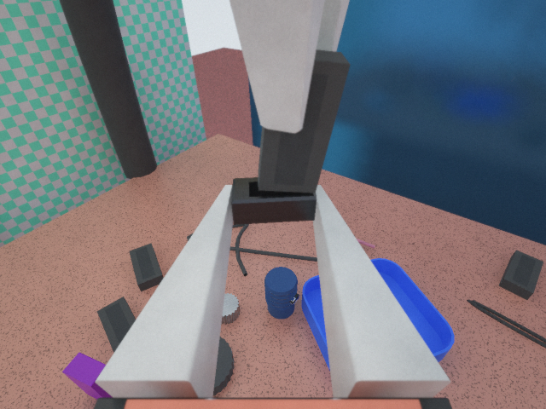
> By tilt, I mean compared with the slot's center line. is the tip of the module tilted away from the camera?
yes
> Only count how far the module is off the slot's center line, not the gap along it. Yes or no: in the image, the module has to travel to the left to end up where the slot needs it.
Yes
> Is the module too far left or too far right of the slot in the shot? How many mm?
Right, 5.0 mm
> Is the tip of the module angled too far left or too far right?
Too far left
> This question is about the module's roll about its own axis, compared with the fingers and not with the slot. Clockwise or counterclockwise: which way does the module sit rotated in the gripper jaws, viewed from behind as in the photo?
Counterclockwise
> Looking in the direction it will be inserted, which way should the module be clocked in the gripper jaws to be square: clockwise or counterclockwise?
Clockwise
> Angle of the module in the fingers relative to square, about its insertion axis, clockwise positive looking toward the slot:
-28°
